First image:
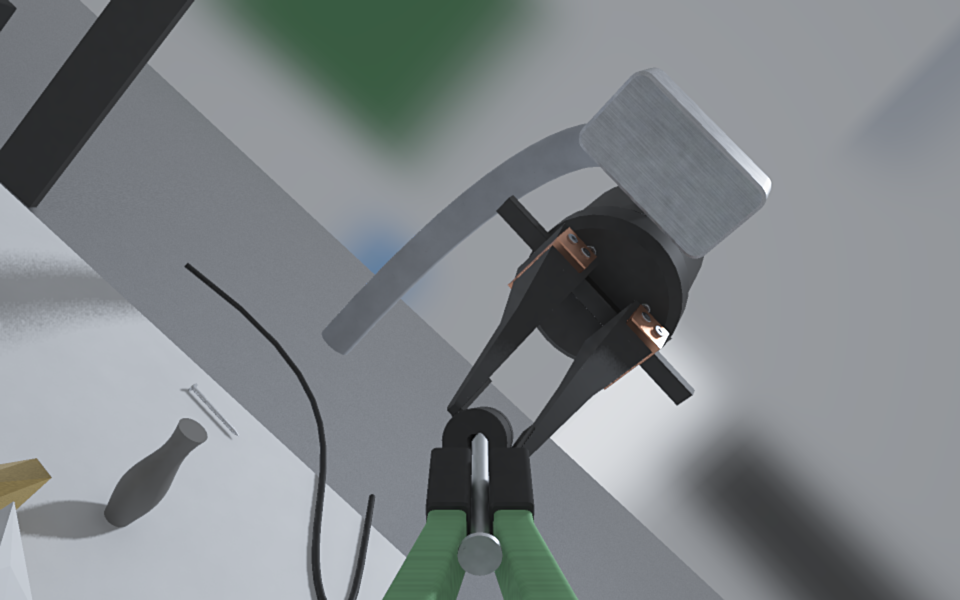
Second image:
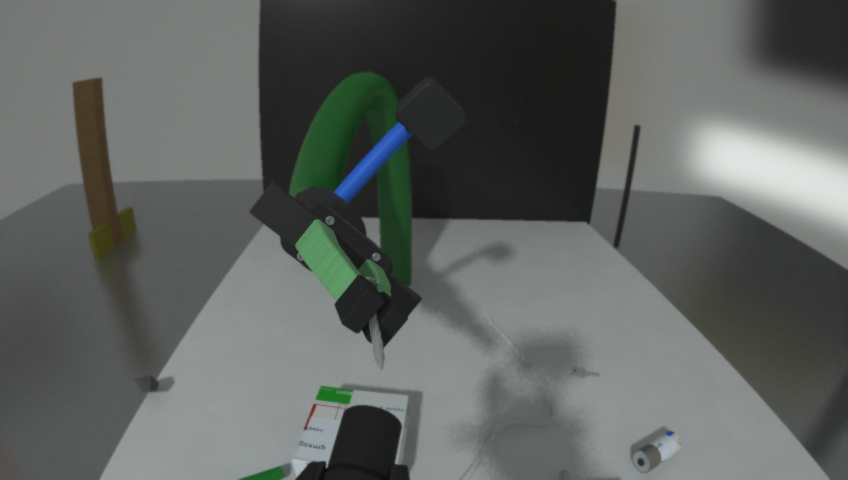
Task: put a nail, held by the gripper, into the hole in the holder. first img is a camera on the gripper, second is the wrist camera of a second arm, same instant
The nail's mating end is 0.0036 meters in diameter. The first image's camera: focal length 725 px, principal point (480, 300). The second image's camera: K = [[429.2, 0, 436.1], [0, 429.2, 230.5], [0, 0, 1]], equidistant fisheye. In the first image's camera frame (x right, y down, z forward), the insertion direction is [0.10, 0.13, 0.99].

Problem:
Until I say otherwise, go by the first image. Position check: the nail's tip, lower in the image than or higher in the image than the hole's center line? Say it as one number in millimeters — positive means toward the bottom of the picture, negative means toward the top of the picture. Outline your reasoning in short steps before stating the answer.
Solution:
Leading end at (480, 433), hole at (474, 441)
Gap along the axis ≈ 17.2 mm
Pushed straight in, it lands at (486, 430)
Its miss has a component of 11.2 px toward the top of the picture
Scale that way ≈ 3.7 px/mm
Offset = 11.2 / 3.7 = 3.0 mm
=> -3.0
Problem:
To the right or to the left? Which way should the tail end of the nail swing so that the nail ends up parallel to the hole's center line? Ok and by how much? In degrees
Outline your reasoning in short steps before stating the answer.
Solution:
Leading end at (480, 433)
50 mm back along its center line: (480, 542)
If it were straight, that would be at (451, 448)
The difference has a component of 26.5 px to the right
At about 5.42 px/mm, that's 26.5 / 5.42 = 4.9 mm
Its tail end leans asin(4.9 / 50) = 6° that way, so its leading end points to the left
=> left, 6 deg
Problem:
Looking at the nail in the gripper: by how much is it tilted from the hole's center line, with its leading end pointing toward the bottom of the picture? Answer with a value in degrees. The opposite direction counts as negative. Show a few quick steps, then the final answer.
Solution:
Leading end at (480, 433)
50 mm back along its center line: (480, 542)
If it were straight, that would be at (451, 448)
The difference has a component of 96.5 px toward the bottom of the picture
At about 5.6 px/mm, that's 96.5 / 5.6 = 17.2 mm
Its tail end leans asin(17.2 / 50) = 20° that way, so its leading end points toward the top of the picture
=> -20
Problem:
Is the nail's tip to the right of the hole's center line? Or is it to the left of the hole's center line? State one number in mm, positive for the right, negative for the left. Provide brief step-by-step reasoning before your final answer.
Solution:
Leading end at (480, 433), hole at (474, 441)
Gap along the axis ≈ 17.2 mm
Pushed straight in, it lands at (486, 430)
Its miss has a component of 12.3 px to the right
Scale that way ≈ 3.63 px/mm
Offset = 12.3 / 3.63 = 3.4 mm
=> +3.4
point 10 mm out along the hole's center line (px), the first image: (469, 444)
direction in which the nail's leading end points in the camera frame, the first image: [0.00, -0.22, 0.98]
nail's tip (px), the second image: (381, 369)
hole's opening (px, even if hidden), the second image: (372, 421)
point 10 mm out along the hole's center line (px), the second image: (378, 395)
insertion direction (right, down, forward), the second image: [-0.11, 0.54, -0.84]
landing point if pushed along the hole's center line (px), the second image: (370, 413)
